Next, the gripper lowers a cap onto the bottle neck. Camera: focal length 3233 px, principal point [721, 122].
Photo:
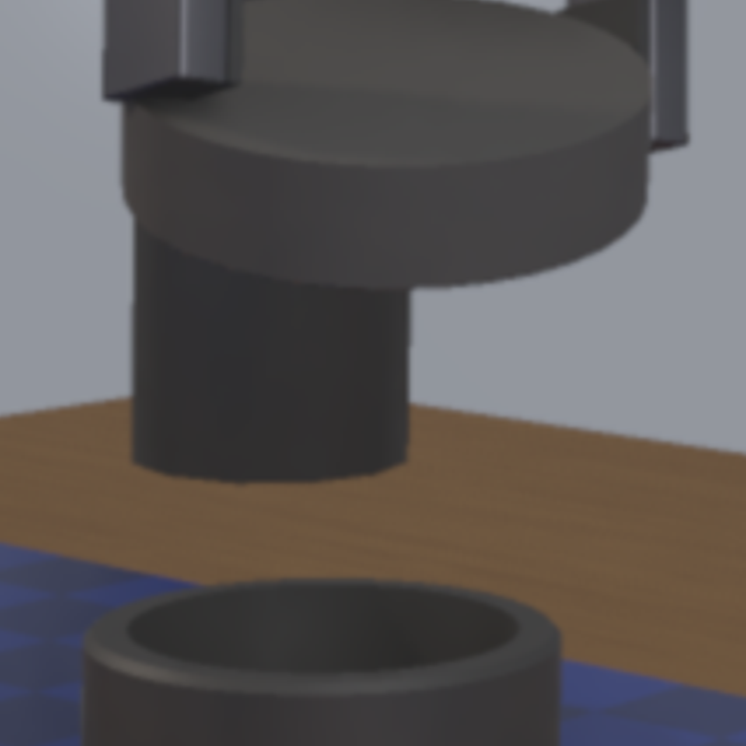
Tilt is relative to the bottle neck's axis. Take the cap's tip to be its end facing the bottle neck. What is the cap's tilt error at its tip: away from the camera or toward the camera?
The tip is off by 16° away from the camera.
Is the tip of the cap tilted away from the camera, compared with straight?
Yes
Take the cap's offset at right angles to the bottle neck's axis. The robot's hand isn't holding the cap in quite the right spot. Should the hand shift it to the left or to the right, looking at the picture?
It should shift it to the left.
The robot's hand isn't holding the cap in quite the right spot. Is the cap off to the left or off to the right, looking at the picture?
It's off to the right.
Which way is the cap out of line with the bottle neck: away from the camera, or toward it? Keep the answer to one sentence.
It is out of line away from the camera.
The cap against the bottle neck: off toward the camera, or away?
away
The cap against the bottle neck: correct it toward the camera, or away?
toward the camera
